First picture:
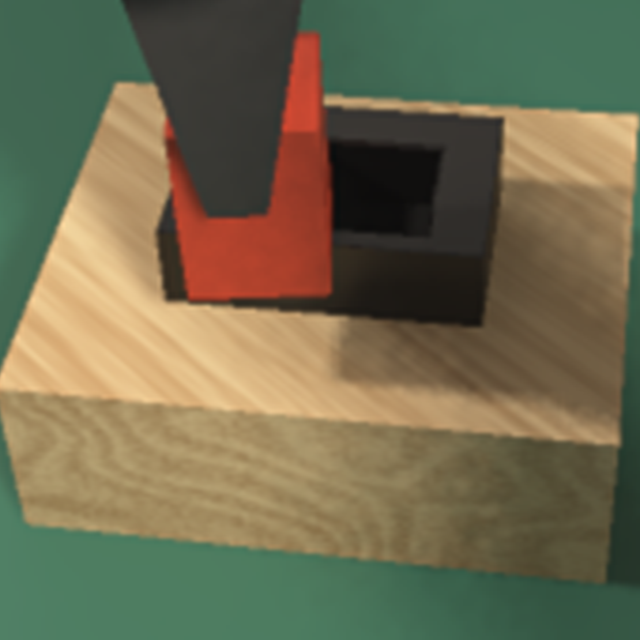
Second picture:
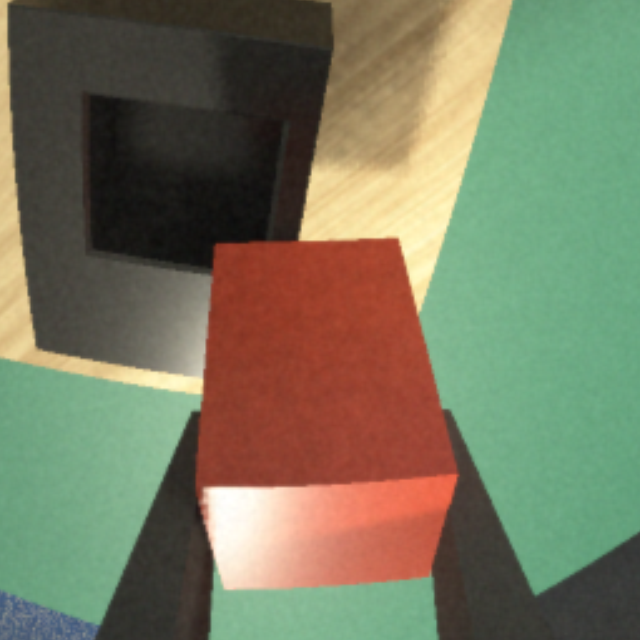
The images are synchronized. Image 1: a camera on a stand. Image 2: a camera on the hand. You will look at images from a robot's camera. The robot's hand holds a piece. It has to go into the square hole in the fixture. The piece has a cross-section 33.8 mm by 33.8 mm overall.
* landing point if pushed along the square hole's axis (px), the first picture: [261, 250]
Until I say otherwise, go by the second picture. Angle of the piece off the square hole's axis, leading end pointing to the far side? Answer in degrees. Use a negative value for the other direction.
0
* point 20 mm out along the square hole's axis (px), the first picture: [364, 122]
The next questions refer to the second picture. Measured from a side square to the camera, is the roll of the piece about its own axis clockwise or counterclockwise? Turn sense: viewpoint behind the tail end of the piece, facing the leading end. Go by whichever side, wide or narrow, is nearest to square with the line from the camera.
clockwise
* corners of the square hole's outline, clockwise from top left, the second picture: [87, 96], [283, 124], [261, 278], [90, 252]
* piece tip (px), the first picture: [261, 246]
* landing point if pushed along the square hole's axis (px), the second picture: [308, 303]
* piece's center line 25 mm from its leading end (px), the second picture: [316, 406]
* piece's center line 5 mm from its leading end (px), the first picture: [259, 231]
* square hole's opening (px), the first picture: [366, 185]
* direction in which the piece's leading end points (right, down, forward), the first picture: [0.06, 0.69, 0.72]
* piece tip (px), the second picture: [308, 307]
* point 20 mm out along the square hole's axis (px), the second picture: [156, 263]
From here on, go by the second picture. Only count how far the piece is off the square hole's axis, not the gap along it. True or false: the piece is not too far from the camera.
False
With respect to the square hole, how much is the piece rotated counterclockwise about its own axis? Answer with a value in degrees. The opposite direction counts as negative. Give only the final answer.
9
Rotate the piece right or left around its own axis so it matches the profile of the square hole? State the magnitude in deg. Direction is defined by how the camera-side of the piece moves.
right, 9°
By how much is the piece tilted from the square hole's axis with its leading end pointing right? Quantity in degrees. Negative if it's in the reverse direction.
-4
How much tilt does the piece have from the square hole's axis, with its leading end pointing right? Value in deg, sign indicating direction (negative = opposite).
-4
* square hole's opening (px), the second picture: [178, 194]
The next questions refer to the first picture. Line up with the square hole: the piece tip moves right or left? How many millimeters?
right, 26.9 mm
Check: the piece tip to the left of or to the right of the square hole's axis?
left
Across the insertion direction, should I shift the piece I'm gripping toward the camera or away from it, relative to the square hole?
I should shift it away from the camera.
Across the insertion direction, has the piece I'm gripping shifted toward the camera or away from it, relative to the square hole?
It has shifted toward the camera.
